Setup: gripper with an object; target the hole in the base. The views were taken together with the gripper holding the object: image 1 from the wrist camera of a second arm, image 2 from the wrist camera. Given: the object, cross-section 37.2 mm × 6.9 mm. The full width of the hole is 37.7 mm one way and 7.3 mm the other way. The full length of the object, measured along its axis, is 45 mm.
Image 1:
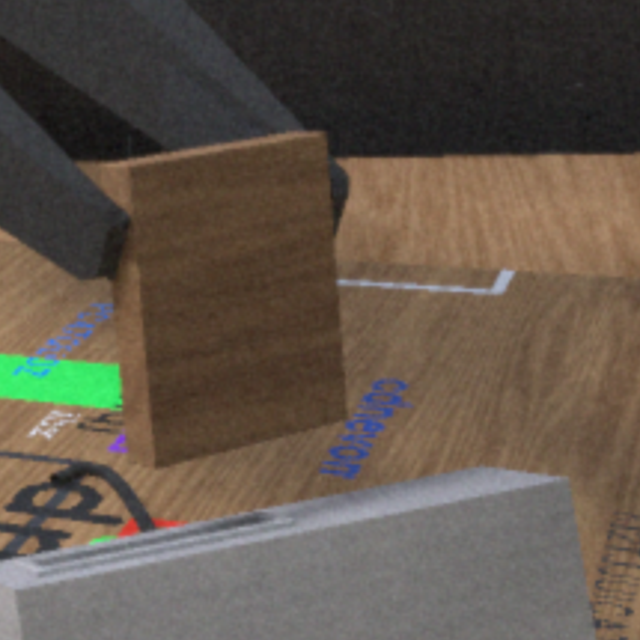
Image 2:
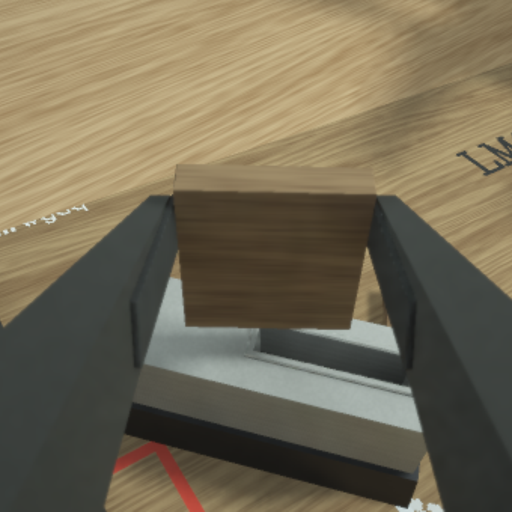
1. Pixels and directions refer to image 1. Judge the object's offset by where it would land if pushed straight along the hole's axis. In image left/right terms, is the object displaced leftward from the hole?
No
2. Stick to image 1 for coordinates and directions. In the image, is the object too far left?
No
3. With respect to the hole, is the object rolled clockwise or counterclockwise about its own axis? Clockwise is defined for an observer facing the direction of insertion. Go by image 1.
counterclockwise
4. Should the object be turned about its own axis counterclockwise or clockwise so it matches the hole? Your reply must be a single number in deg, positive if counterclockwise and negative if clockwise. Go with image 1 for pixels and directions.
-13.4
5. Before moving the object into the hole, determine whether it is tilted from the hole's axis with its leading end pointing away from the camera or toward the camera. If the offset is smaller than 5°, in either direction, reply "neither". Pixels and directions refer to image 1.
away
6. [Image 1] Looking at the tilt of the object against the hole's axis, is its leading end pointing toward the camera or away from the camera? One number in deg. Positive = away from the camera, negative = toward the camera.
7.6
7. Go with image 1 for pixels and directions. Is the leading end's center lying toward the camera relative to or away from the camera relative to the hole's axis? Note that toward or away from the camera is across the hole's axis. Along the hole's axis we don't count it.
away
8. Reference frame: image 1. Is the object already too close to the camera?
No
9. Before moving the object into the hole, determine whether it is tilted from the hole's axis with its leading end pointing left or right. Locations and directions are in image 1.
left
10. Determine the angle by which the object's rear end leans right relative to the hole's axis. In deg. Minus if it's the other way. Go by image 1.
4.0
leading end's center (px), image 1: (239, 440)
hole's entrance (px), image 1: (153, 538)
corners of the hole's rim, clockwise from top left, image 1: (28, 559), (256, 513), (278, 518), (44, 565)
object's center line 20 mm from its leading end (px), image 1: (229, 312)
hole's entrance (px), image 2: (333, 353)
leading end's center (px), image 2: (267, 315)
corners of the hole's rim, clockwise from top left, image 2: (260, 321), (414, 357), (410, 387), (253, 349)
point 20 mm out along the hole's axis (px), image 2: (340, 317)
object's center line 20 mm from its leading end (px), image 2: (270, 262)
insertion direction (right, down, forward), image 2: [0.00, 0.62, 0.79]
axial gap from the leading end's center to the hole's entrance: 12.1 mm
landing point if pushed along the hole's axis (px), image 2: (267, 337)
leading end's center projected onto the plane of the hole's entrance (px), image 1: (252, 519)
